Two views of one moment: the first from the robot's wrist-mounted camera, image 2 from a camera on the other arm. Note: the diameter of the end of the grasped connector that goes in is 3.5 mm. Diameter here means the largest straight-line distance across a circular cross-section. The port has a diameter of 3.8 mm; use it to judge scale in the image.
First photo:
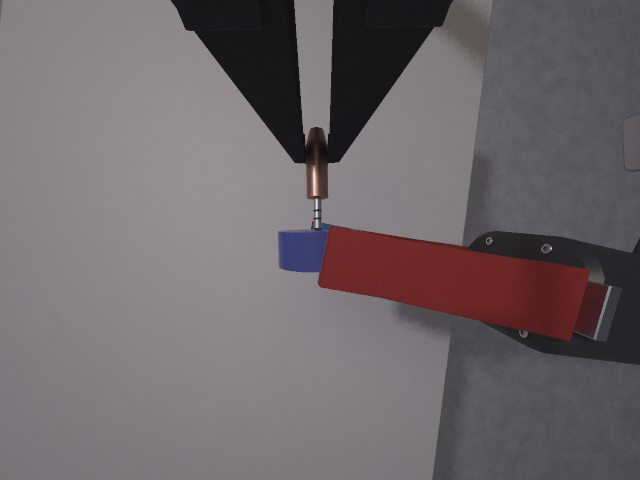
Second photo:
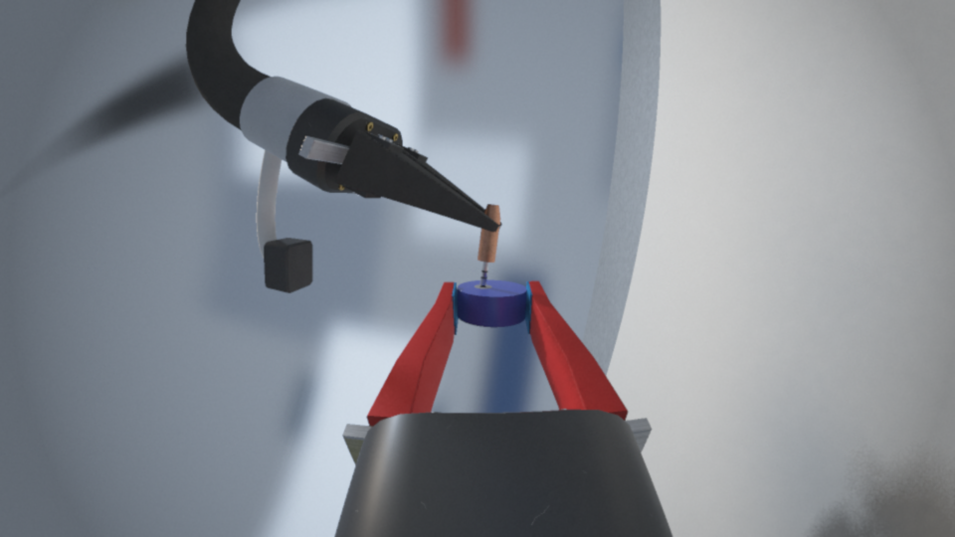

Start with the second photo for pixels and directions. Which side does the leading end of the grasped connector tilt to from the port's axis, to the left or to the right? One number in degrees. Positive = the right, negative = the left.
-6

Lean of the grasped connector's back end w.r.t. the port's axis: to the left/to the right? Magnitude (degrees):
6° right

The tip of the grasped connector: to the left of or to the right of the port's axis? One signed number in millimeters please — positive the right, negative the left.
0

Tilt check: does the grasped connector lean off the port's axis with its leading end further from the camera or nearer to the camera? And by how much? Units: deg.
1° further
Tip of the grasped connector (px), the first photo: (317, 229)
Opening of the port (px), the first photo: (317, 230)
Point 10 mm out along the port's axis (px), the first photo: (317, 208)
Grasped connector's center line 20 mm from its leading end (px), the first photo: (317, 184)
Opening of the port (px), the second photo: (483, 286)
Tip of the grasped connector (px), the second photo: (482, 285)
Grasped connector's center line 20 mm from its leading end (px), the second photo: (487, 249)
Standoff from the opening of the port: 1 mm
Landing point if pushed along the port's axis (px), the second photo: (482, 286)
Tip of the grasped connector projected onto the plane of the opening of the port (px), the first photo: (317, 230)
